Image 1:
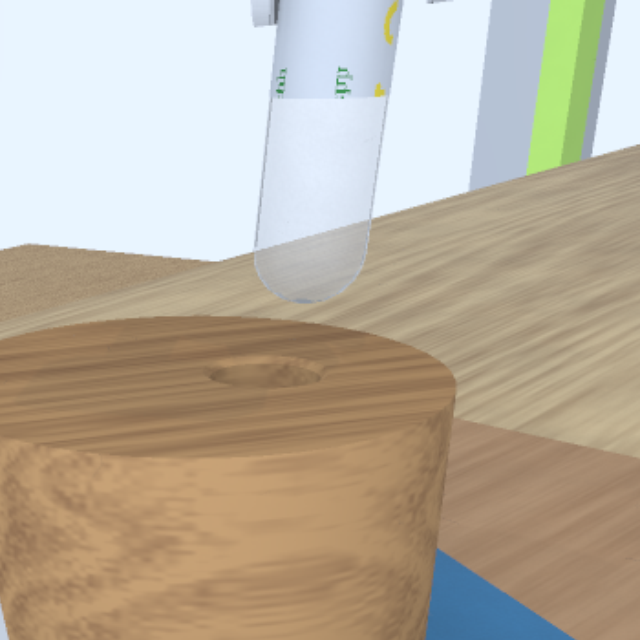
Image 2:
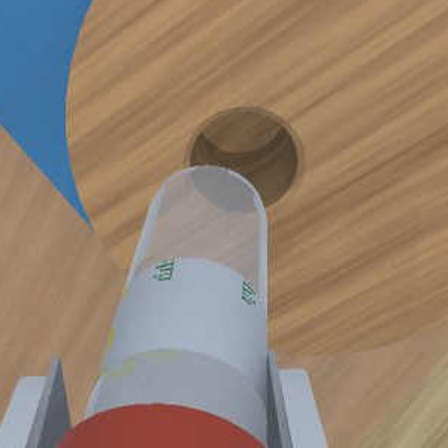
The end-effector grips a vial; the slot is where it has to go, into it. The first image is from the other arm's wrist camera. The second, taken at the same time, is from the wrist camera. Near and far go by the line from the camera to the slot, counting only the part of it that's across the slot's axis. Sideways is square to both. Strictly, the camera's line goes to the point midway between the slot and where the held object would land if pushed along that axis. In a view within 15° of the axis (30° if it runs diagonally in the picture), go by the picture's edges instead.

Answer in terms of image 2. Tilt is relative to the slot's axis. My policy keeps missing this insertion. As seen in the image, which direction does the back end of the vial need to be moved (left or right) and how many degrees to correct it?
Right, 3.0 degrees

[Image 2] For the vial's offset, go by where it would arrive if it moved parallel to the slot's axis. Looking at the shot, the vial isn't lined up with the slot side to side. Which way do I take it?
Right

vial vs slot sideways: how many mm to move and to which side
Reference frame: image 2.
6.7 mm, right

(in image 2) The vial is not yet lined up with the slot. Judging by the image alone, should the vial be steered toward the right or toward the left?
Toward the right
